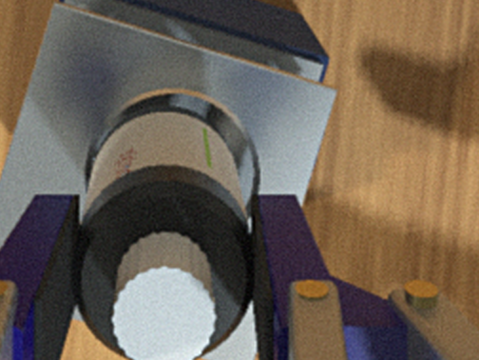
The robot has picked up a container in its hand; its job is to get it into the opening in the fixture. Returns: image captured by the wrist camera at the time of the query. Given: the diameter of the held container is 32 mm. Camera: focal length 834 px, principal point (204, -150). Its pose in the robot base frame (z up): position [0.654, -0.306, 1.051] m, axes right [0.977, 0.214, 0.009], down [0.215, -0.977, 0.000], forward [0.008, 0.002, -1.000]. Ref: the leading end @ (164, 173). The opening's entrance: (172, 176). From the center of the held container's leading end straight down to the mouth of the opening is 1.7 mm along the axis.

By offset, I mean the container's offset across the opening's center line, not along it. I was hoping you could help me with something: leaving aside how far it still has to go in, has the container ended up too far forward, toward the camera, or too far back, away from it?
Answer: forward

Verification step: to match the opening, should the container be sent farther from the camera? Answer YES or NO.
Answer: YES

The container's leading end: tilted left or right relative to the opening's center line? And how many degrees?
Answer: Left, 2 deg

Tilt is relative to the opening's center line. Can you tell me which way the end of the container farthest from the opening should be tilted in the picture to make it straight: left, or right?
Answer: Left
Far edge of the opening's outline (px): (165, 257)

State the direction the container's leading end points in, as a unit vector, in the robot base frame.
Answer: [-0.04, -0.01, -1.00]

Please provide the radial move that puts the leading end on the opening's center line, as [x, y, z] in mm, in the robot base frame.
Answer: [2.0, -0.9, 0.0]

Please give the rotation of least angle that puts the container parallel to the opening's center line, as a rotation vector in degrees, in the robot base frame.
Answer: [1, -2, 0]
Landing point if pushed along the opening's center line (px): (164, 170)

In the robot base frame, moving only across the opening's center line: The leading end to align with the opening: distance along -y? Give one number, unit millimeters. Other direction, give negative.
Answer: 0.9
